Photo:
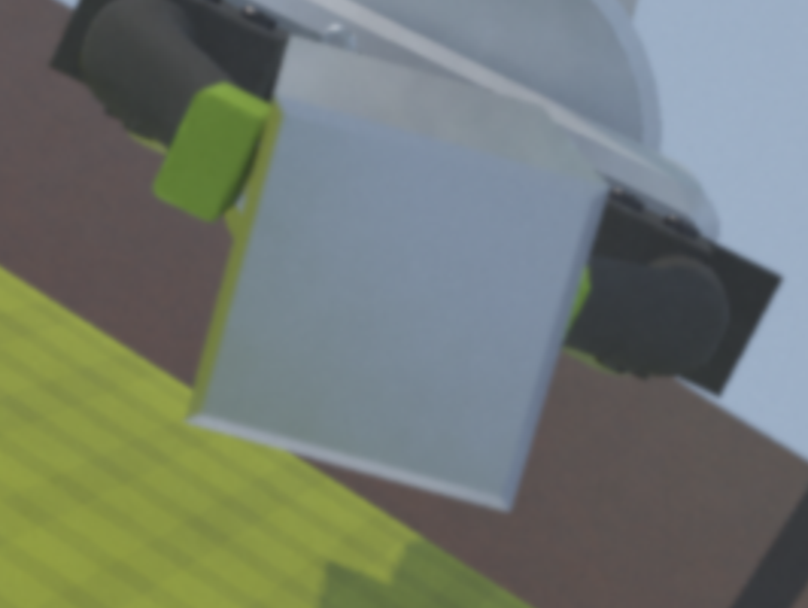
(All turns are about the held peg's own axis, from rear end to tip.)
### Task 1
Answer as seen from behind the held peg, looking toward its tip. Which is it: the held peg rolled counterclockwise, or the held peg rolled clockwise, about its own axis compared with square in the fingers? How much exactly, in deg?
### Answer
10° clockwise

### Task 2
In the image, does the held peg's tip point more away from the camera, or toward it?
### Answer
Toward
